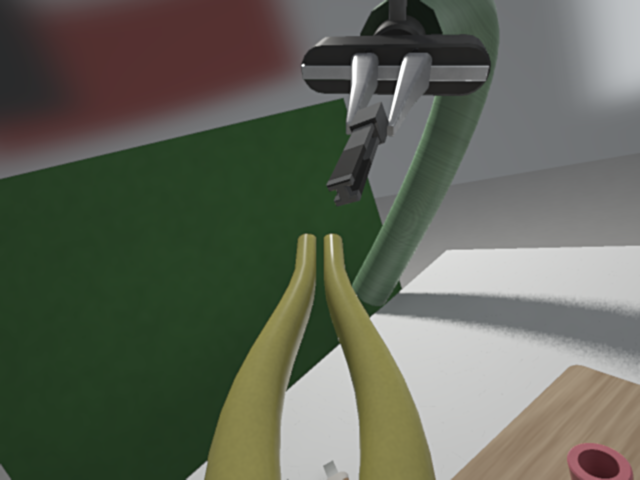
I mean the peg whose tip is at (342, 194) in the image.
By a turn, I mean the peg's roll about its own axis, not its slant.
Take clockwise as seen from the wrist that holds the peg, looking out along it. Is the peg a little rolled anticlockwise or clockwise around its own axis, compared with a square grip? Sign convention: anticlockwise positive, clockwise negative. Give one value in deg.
-23
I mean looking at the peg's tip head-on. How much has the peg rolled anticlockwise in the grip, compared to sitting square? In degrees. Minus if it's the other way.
23
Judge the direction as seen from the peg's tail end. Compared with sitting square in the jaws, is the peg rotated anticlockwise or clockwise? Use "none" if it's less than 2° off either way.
clockwise
